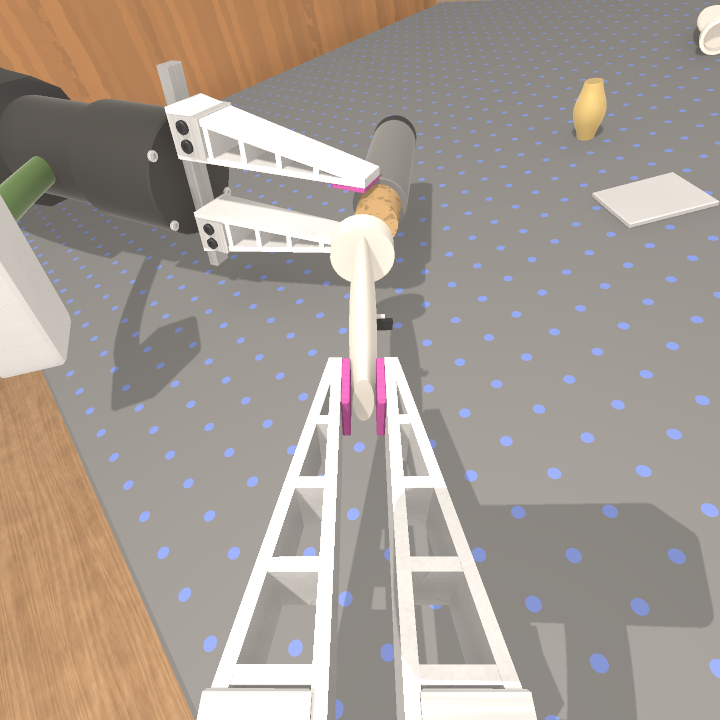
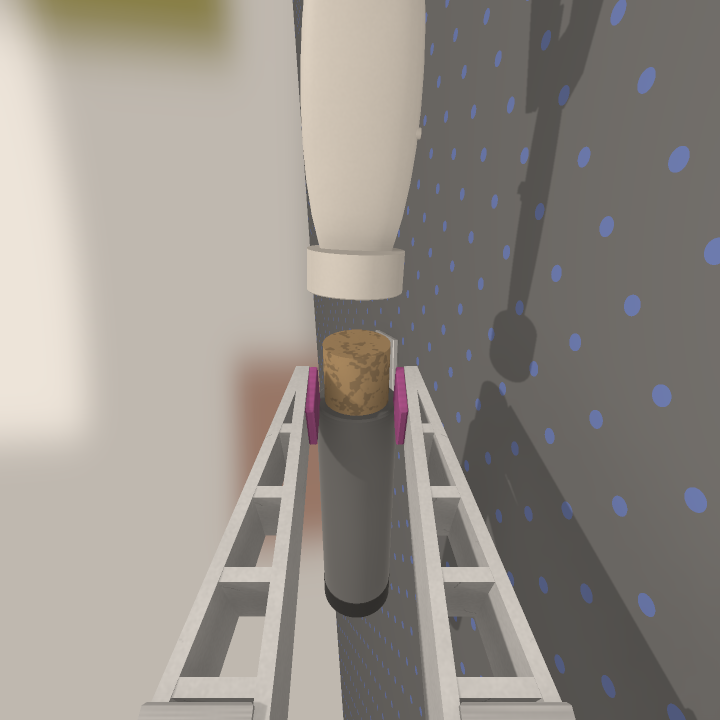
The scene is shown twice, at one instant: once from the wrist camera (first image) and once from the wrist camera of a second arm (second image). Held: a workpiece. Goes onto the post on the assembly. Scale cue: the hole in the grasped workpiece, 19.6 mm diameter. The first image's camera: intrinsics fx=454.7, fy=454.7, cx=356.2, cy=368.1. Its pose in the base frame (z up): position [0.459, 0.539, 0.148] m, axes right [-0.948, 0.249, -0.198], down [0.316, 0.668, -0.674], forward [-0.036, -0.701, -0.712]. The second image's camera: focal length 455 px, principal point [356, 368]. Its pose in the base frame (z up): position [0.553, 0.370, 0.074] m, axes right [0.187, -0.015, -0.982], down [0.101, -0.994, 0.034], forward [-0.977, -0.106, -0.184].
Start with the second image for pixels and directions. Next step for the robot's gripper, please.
Tilt the workpiece's rear end 2° to the left and 8° nearer to the camera, pivoting on its leading end. Shift the workpiece 0.6 mm to the right and 3.4 mm further from the camera. Then guide it straight on.
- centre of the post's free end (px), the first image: [375, 224]
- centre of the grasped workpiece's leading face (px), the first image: [362, 242]
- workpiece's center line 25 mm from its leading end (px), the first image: [362, 279]
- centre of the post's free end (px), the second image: [356, 343]
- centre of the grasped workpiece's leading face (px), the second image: [354, 290]
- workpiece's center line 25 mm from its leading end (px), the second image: [358, 187]
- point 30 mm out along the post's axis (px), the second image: [356, 235]
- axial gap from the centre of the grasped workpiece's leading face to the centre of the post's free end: 16.8 mm
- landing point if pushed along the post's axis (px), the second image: [354, 348]
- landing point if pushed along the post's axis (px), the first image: [367, 222]
